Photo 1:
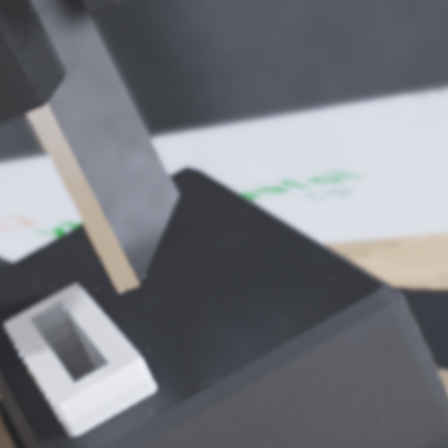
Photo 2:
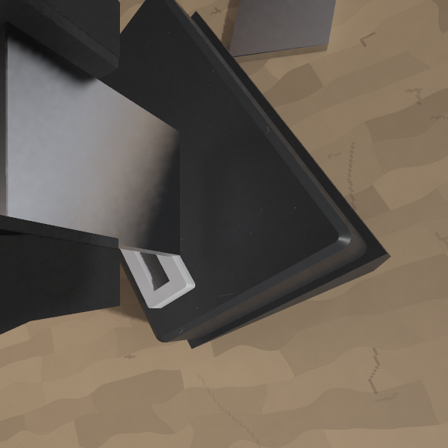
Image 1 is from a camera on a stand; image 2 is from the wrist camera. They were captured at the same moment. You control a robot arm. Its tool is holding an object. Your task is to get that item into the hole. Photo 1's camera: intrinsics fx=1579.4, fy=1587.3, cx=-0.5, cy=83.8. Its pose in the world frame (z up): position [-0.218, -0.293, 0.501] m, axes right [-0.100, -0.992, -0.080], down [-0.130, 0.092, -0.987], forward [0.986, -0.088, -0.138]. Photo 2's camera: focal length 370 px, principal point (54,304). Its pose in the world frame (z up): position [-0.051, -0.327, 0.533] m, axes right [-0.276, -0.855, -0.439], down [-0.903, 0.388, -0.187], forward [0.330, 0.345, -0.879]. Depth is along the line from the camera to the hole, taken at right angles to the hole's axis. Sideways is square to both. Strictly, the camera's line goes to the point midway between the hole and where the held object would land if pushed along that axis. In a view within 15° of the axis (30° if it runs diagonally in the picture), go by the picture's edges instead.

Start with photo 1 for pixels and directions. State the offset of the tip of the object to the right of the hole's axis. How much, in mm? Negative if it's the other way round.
16.6

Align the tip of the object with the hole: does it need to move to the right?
No

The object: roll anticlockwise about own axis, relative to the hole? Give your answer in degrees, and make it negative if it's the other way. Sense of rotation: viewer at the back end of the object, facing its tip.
-29

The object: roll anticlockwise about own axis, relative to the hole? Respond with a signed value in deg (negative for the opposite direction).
-29

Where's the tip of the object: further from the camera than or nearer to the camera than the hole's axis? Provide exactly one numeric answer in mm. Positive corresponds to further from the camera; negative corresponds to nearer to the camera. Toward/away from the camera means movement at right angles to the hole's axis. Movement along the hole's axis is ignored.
1.0

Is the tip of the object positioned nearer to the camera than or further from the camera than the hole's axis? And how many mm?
Further, 1.0 mm

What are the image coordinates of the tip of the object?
(151,241)

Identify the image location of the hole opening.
(66,339)

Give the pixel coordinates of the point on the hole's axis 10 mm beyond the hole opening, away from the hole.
(34,278)

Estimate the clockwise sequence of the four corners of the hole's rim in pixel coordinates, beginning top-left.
(29,318), (60,300), (110,363), (74,383)

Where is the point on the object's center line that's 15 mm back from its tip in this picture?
(103,148)

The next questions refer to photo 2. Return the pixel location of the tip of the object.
(174,195)

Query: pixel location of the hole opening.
(137,238)

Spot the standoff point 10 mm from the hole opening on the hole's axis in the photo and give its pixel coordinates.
(115,233)

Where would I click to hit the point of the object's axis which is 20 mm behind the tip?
(124,175)

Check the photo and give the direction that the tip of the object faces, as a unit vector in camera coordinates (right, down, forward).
[0.73, 0.00, 0.69]

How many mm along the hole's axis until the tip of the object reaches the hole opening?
6.5 mm

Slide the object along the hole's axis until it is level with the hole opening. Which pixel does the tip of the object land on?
(187,200)

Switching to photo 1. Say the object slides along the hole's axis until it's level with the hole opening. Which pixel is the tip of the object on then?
(171,282)

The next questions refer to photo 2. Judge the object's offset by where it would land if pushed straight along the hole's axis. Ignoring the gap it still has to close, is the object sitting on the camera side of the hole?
Yes

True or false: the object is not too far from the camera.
True

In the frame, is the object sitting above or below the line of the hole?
Above

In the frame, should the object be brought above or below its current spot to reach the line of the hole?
Below
